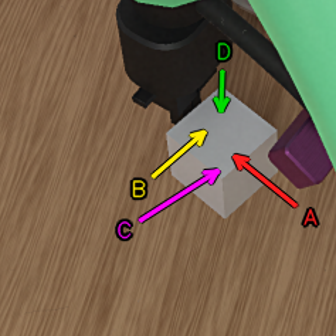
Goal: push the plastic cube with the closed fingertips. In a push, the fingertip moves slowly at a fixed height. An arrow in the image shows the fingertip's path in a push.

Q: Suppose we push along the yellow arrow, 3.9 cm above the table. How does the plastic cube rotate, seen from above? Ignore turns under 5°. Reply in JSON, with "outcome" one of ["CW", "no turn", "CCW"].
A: {"outcome": "CW"}
